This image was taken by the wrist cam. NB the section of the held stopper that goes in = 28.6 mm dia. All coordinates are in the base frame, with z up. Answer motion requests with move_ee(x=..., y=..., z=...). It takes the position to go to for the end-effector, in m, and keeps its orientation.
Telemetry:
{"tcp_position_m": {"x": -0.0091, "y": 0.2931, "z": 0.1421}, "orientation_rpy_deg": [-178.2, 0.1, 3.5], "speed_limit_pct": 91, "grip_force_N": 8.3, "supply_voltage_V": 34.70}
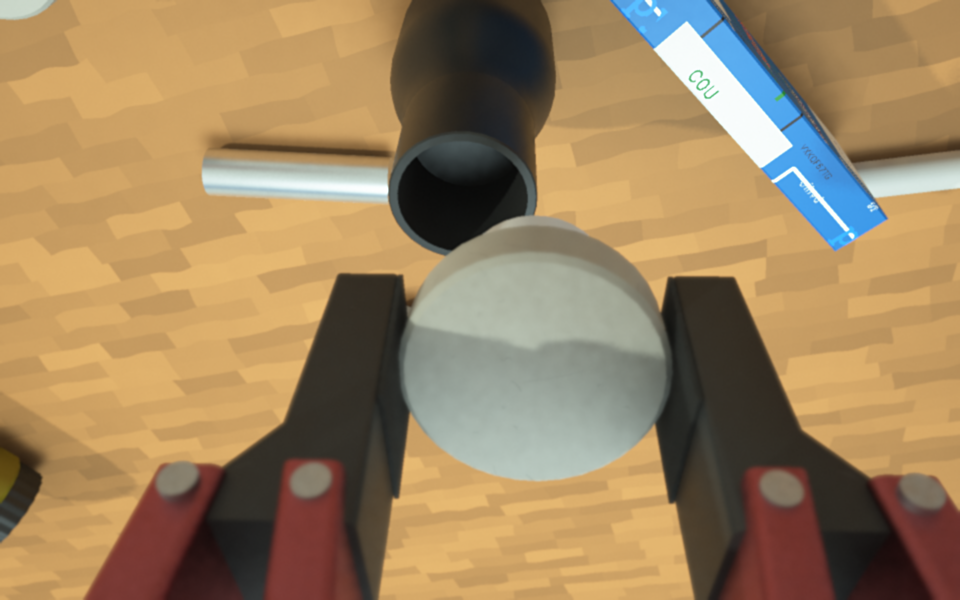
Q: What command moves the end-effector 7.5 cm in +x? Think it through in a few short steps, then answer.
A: Now at {"x": -0.0091, "y": 0.2931, "z": 0.1421}
Move by {"x": 0.0750, "y": 0.0000, "z": 0.0000}
x: -0.0091 + 0.0750 = 0.0659
y: 0.2931 + 0.0000 = 0.2931
z: 0.1421 + 0.0000 = 0.1421
Answer: move_ee(x=0.0659, y=0.2931, z=0.1421)
